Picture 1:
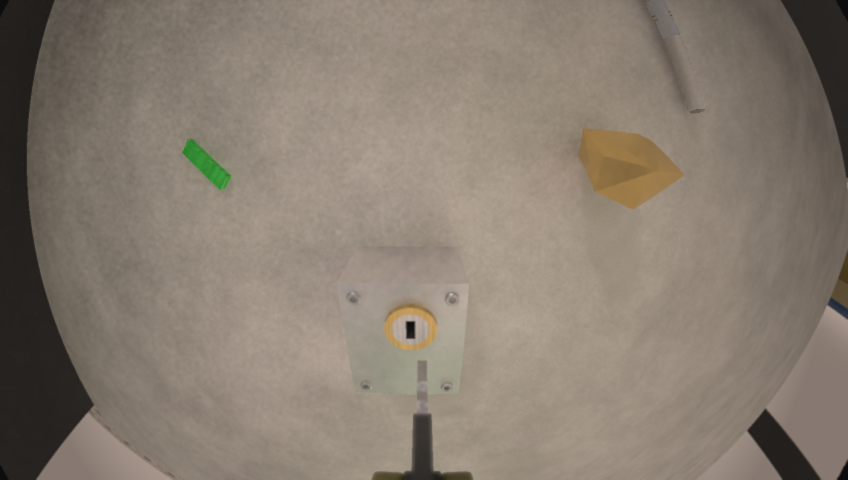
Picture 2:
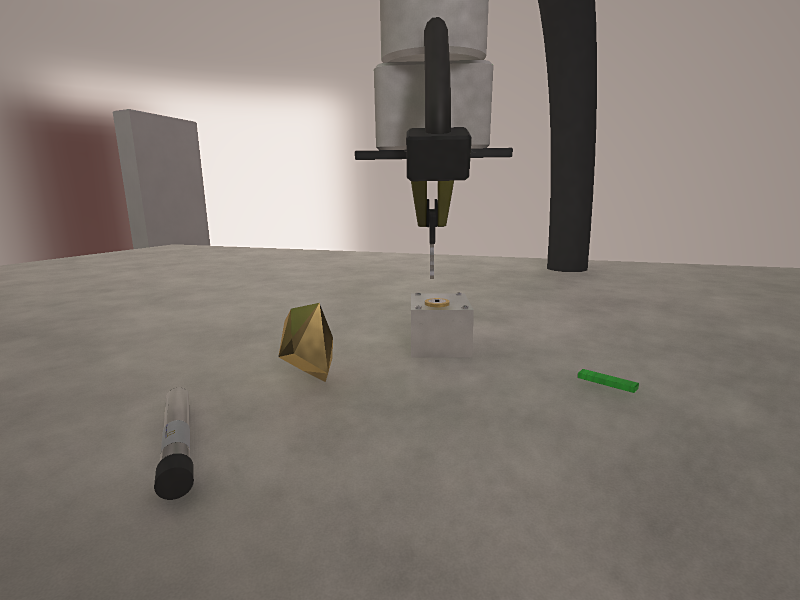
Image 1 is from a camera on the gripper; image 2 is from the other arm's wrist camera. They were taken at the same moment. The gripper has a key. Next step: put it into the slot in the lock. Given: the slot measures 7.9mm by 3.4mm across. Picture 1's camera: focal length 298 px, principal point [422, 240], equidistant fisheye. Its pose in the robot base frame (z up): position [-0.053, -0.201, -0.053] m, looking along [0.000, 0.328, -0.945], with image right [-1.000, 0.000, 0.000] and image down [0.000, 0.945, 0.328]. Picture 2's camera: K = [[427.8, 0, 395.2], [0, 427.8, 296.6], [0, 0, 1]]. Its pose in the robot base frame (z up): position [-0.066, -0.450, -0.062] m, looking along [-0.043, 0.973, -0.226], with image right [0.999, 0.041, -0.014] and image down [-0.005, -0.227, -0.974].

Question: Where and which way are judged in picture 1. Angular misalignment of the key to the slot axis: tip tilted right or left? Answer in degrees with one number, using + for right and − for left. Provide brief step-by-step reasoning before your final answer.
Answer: Tip at [422, 362]
30 mm back along its center line: [422, 446]
If it were straight, that would be at [422, 446]
The difference has a component of 0.3 px right
At about 4.4 px/mm, that's 0.3 / 4.4 = 0.1 mm
Its rear end leans asin(0.1 / 30) = 0° that way
Final answer: 0

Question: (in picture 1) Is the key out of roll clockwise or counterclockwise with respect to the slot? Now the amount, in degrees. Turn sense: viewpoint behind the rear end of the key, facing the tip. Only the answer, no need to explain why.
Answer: 0 degrees

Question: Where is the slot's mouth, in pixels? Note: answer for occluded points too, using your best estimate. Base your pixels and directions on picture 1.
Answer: [410, 330]

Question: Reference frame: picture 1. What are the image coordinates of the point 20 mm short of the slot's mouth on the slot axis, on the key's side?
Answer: [408, 369]

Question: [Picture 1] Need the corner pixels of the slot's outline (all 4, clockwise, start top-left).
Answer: [405, 321], [415, 321], [415, 339], [406, 338]

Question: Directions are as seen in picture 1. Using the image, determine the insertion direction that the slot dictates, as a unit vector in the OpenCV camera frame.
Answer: [0.00, -0.33, 0.94]

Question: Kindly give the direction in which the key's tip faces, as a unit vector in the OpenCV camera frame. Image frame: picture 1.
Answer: [0.00, -0.33, 0.94]

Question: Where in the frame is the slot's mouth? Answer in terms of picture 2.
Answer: [437, 300]

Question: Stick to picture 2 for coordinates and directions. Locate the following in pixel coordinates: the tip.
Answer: [431, 278]

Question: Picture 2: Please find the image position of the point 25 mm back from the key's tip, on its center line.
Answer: [431, 244]

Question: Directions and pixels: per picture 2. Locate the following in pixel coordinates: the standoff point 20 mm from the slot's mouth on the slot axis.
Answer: [437, 274]

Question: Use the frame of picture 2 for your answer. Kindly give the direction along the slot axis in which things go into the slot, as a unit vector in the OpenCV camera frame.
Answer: [0.01, 0.97, 0.23]

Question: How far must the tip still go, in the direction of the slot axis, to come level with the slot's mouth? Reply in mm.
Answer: 17.0 mm

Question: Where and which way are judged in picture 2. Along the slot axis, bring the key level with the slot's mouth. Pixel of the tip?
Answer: [431, 300]

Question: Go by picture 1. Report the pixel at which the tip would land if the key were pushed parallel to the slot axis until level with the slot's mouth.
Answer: [422, 330]
